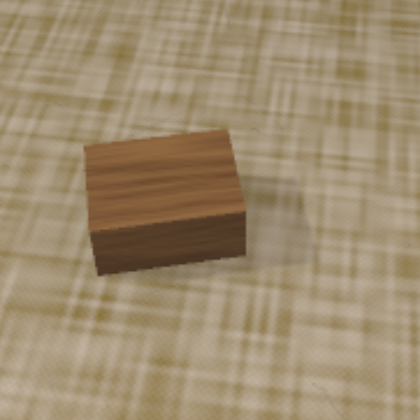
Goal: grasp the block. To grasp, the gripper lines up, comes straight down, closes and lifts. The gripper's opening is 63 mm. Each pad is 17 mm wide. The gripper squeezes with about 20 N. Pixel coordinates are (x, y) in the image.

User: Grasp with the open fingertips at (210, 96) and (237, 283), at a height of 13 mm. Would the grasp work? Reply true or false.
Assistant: true
